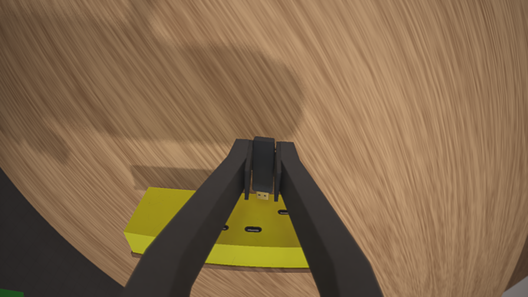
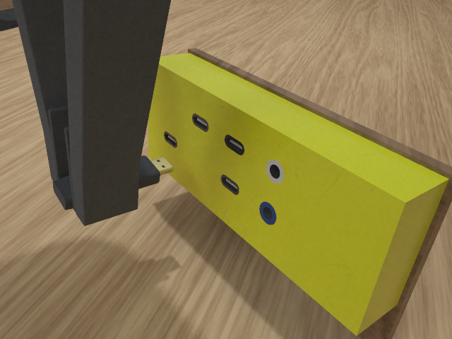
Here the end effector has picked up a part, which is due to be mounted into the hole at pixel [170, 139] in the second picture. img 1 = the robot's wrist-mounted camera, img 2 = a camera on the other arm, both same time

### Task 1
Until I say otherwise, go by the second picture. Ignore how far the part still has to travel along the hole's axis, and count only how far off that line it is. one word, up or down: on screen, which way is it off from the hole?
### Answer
down
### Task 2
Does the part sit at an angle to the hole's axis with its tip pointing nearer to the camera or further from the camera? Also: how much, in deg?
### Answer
0.1 deg nearer
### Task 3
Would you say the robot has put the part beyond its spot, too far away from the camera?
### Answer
No
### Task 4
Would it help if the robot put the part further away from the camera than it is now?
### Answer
Yes
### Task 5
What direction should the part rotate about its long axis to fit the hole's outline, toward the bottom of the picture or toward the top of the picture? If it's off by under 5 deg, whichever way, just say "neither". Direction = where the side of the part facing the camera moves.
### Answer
up
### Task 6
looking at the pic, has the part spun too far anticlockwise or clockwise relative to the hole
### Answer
clockwise
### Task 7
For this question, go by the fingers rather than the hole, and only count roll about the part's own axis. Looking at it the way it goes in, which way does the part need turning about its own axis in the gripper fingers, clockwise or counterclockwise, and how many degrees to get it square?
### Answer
9.7° counterclockwise
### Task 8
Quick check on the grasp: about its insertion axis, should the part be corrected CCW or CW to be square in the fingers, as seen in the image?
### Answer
CCW
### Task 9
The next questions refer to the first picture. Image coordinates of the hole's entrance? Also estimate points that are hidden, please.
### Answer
(285, 212)
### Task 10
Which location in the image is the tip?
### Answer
(262, 198)
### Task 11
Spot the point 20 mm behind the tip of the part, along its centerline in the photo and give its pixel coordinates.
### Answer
(263, 172)
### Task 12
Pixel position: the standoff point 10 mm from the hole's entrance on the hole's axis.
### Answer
(286, 200)
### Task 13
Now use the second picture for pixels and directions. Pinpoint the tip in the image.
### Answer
(168, 164)
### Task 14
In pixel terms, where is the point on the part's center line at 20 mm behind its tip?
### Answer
(120, 177)
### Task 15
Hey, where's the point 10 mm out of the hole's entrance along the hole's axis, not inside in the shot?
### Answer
(149, 144)
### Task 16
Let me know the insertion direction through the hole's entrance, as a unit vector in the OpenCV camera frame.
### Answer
[0.78, -0.25, 0.57]
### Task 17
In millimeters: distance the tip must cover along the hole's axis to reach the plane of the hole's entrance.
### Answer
10.6 mm
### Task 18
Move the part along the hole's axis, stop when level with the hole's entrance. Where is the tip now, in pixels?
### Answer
(190, 157)
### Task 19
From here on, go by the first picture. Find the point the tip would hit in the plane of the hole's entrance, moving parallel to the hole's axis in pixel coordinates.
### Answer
(262, 210)
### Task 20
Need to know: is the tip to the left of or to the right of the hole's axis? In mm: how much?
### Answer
15.4 mm left
